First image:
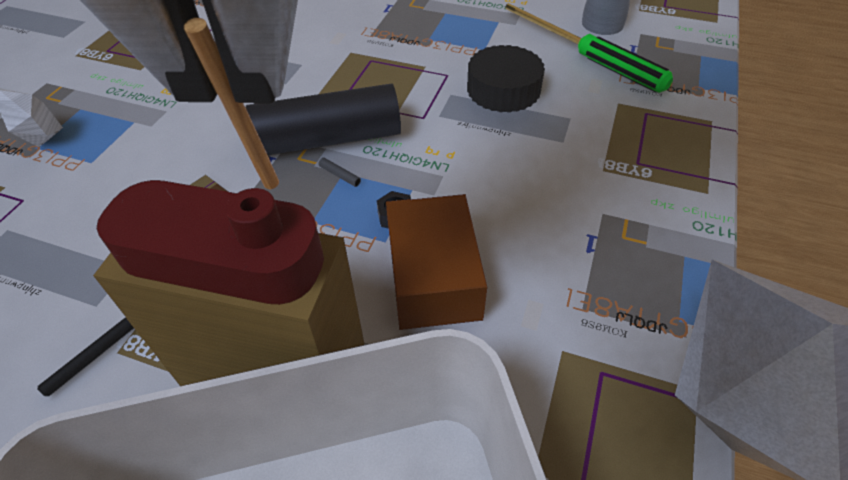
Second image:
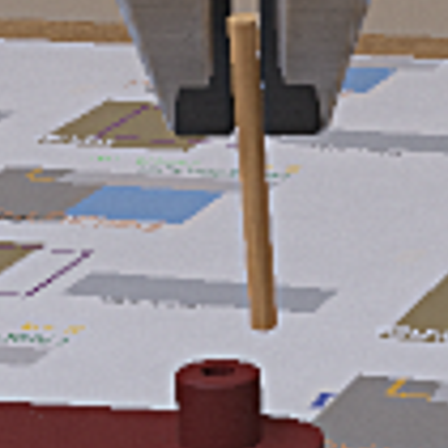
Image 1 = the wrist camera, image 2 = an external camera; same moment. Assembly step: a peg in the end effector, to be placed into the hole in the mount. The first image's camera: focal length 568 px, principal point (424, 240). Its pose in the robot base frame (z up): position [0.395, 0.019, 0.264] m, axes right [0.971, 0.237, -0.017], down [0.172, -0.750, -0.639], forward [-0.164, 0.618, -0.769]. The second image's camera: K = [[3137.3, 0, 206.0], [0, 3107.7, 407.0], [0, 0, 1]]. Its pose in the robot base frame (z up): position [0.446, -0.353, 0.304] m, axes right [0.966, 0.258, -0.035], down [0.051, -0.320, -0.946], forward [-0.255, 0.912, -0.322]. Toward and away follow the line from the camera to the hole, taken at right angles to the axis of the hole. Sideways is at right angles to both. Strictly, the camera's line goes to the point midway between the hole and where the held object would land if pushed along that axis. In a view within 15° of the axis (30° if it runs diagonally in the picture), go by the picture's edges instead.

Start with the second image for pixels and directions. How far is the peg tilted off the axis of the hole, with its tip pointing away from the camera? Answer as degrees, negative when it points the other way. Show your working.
If it were straight, the peg would be seen about 73° from end-on
It's seen about 63° from end-on
Its tail end leans 73 - 63 = 10° closer to the camera, so its tip points farther from the camera
Answer: 10
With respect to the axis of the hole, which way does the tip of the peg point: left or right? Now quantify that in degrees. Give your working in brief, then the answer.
Tip at (264, 325)
50 mm back along its center line: (243, 42)
If it were straight, that would be at (254, 25)
The difference has a component of 11.7 px left
At about 6.38 px/mm, that's 11.7 / 6.38 = 1.8 mm
Its tail end leans asin(1.8 / 50) = 2° that way, so its tip points right
Answer: 2° right
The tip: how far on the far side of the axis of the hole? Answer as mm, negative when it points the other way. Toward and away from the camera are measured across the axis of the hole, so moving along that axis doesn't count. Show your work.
The second image: tip at (264, 325), hole at (217, 371)
The first image: tip at (271, 182), hole at (249, 204)
Let g be the gap along the axis, d the offset away from the second image's camera, and s the offset to the right in the second image
s ≈ 7.8 mm
In the second image it looks 7.4 mm out along the axis: 0.95 g + 0.31 d = 7.4
In the first image it looks 7.5 mm across the axis (right is positive): 0.4 d + 0.92 s = 7.5
Solving: g = 7.5 mm, d = 0.8 mm
Answer: 0.8
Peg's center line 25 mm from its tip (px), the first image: (242, 123)
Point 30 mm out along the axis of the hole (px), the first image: (219, 122)
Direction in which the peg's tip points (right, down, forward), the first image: [0.05, 0.50, 0.87]
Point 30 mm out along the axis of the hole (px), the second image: (211, 195)
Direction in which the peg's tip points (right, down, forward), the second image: [0.07, 0.88, 0.48]
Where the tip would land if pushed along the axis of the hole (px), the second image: (265, 368)
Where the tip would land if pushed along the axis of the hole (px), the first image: (277, 201)
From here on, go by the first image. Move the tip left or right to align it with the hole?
Left
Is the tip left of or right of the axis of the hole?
Right
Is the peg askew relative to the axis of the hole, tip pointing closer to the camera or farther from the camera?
Farther
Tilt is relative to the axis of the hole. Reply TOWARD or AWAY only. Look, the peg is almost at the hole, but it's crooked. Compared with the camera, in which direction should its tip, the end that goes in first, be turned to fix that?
TOWARD
